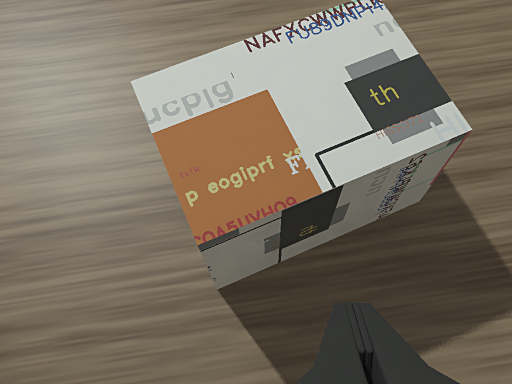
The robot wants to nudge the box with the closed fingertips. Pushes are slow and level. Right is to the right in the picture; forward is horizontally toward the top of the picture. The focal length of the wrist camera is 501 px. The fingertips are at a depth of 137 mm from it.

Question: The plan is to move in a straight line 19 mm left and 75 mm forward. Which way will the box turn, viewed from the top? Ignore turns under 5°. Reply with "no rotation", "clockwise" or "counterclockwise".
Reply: clockwise
